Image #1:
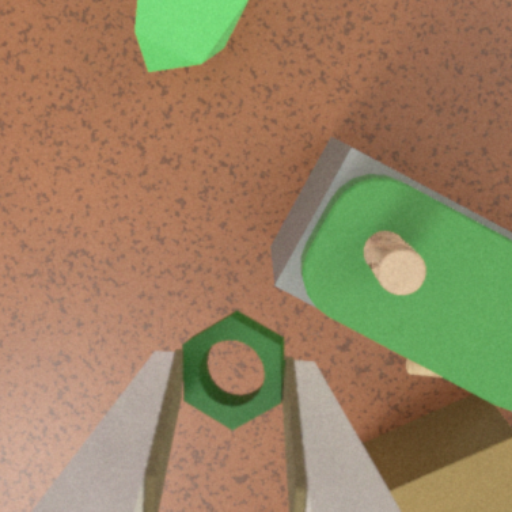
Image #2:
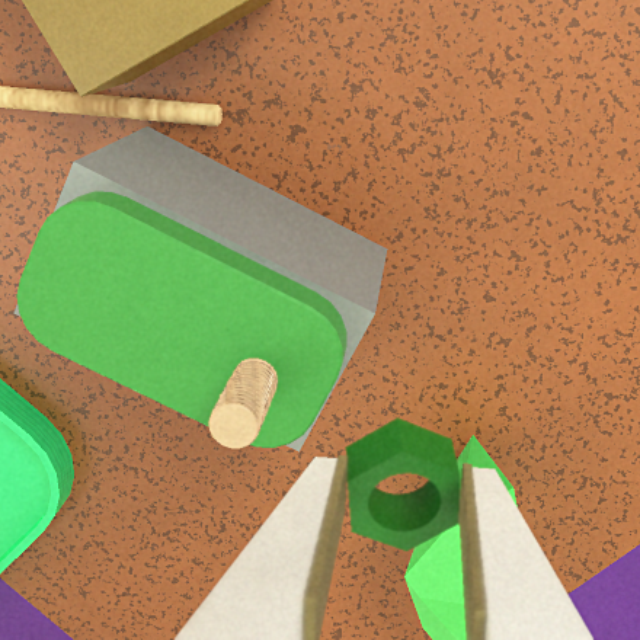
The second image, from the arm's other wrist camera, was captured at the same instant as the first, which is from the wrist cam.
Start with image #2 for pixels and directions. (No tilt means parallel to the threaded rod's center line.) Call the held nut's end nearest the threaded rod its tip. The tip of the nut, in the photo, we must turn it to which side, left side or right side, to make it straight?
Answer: right

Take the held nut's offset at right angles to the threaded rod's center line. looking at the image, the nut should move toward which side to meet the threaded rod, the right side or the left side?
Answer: the left side

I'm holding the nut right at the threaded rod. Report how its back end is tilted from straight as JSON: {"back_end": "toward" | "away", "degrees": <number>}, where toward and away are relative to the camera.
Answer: {"back_end": "away", "degrees": 6}

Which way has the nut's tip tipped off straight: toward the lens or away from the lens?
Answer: Toward the lens, by 6°.

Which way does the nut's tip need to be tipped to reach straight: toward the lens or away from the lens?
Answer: Away from the lens, by 6°.

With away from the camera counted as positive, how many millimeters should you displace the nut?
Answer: 18 mm
